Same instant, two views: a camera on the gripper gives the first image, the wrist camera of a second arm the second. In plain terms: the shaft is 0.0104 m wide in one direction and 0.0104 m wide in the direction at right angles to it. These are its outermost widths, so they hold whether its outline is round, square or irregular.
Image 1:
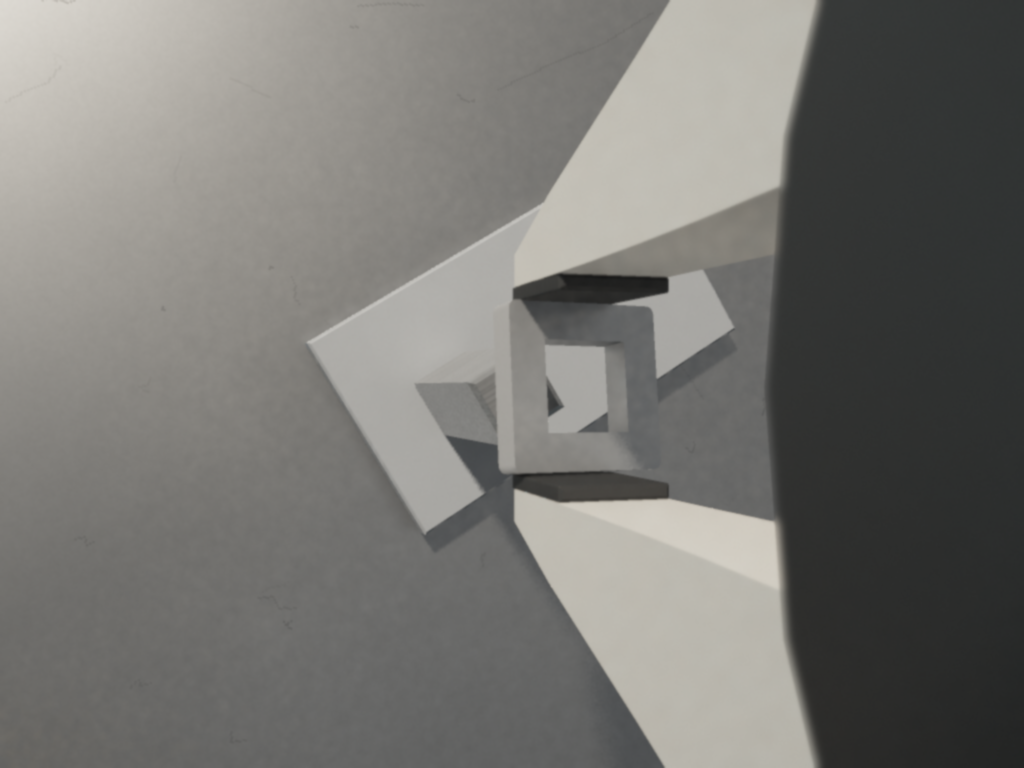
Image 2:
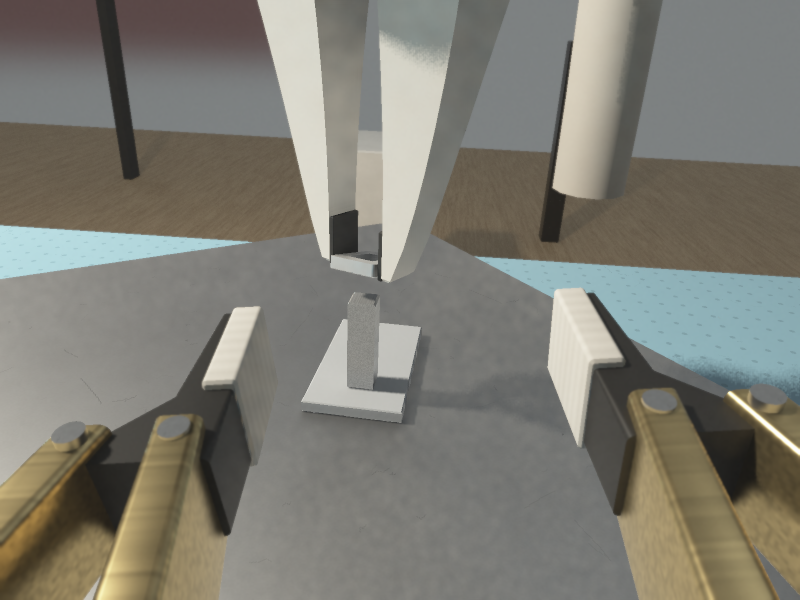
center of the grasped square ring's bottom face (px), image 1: (568, 390)
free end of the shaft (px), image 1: (517, 394)
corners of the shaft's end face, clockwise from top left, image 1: (475, 384), (528, 351), (559, 405), (507, 438)
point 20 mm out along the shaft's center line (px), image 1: (567, 395)
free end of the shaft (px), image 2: (364, 298)
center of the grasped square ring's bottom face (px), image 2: (370, 269)
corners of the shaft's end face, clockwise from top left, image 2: (355, 292), (377, 294), (373, 304), (350, 301)
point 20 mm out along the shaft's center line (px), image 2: (365, 247)
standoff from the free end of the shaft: 10 mm
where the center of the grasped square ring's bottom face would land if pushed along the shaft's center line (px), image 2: (369, 294)
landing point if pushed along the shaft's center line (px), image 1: (543, 390)
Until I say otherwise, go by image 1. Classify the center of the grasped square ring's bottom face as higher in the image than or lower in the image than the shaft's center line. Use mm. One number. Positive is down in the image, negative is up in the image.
-1
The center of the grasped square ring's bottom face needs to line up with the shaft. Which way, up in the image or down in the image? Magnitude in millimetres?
down, 1 mm
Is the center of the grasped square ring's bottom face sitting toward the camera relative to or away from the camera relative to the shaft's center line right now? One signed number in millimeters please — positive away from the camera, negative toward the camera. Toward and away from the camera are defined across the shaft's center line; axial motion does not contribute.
4
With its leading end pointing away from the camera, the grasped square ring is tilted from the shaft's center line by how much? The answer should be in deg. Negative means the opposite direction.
-10
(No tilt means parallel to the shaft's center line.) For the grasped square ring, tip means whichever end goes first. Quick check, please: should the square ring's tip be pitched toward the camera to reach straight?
No
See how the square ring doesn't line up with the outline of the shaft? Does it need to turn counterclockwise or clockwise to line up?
counterclockwise
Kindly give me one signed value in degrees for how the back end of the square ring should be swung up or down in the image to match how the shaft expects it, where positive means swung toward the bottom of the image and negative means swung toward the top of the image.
+6°
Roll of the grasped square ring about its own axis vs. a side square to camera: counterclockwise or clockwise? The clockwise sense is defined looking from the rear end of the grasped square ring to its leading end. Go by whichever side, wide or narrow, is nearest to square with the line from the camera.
clockwise
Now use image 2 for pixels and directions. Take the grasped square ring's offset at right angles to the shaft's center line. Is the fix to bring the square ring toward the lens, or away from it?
Toward the lens, 3 mm.
